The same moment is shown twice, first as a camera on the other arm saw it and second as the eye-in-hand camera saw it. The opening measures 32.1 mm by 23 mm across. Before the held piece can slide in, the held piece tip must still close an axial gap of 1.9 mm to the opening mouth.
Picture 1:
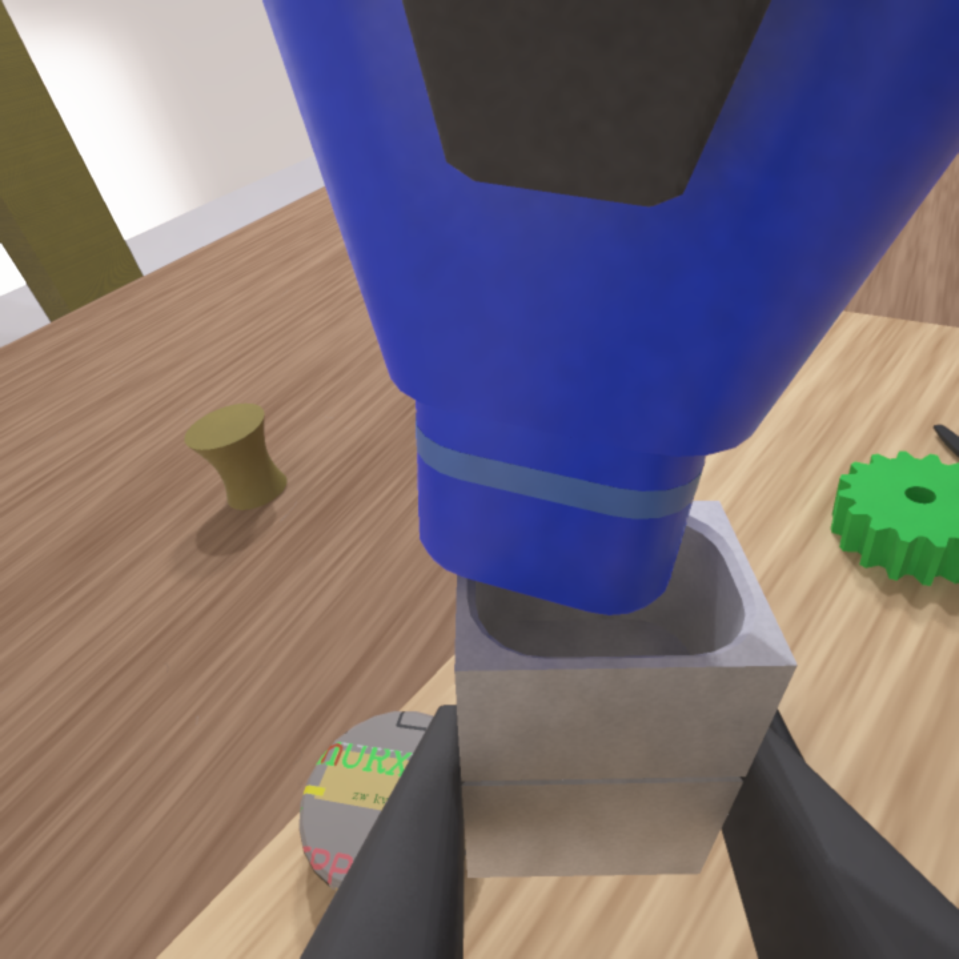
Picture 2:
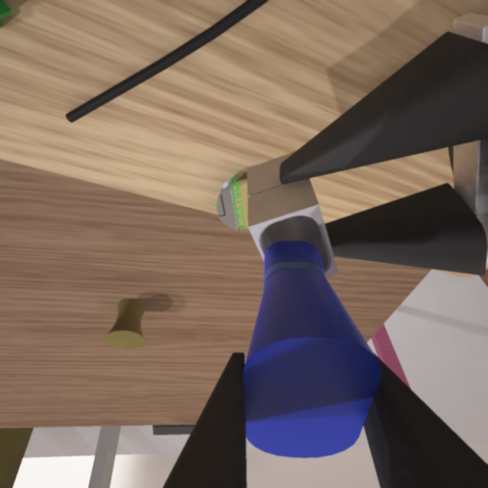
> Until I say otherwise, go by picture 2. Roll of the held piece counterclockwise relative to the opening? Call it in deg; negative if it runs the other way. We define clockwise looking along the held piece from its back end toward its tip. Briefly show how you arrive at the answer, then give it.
Across its tip, its midline runs from (265, 269) to (316, 270)
Matched to the opening, that would run from (266, 276) to (315, 263)
So it's rolled about 20° clockwise
Final answer: -20
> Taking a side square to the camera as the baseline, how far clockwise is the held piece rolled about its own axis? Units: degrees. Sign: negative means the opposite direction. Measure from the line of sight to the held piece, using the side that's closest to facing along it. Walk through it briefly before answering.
Across its tip, its midline runs from (265, 269) to (316, 270)
Square to the camera, that would run from (265, 272) to (316, 267)
So it's rolled about 8° clockwise
Final answer: +8
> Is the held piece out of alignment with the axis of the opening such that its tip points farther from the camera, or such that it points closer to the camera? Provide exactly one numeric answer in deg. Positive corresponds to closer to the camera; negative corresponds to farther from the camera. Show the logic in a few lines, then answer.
Tip at (290, 270)
50 mm back along its center line: (302, 380)
If it were straight, that would be at (309, 384)
The difference has a component of 4.5 px closer to the camera
At about 1.88 px/mm, that's 4.5 / 1.88 = 2.4 mm
Its back end leans asin(2.4 / 50) = 3° that way, so its tip points farther from the camera
Final answer: -3
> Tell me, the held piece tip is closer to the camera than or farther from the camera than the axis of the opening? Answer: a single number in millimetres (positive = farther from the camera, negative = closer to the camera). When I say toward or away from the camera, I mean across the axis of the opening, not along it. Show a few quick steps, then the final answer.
Picture 2: tip at (290, 270), opening at (296, 252)
Picture 1: tip at (546, 538), opening at (604, 574)
Let g be the gap along the axis, d the offset away from picture 2's camera, and s the offset to the right in picture 2
s ≈ -3.6 mm
In picture 2 it looks 6.9 mm out along the axis: 0.63 g + 0.78 d + 0.02 s = 6.9
In picture 1 it looks -7.8 mm across the axis (right is positive): -0.99 d + 0.12 s = -7.8
Solving: g = 1.9 mm, d = 7.4 mm
Final answer: +7.4
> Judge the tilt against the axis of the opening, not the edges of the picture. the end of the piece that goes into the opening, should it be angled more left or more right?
left
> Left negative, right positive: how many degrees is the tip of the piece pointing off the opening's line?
2°
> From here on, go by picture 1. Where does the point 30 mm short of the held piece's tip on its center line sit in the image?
(575, 311)
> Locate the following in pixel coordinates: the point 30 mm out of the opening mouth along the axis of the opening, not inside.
(637, 353)
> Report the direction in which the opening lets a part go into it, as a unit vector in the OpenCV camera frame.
[0.02, 0.79, 0.61]
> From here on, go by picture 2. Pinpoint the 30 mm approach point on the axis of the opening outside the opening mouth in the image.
(307, 308)
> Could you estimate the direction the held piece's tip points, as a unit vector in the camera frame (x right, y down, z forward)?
[0.05, -0.57, 0.82]
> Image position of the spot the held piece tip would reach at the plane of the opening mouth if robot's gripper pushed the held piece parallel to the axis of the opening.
(289, 267)
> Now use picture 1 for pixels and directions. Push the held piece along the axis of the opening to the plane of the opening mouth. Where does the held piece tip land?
(545, 549)
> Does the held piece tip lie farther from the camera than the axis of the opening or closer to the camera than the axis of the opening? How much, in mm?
Farther, 3.2 mm
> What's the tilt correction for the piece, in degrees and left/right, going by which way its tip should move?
3° right
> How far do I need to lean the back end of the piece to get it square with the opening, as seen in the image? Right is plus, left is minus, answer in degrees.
-3°
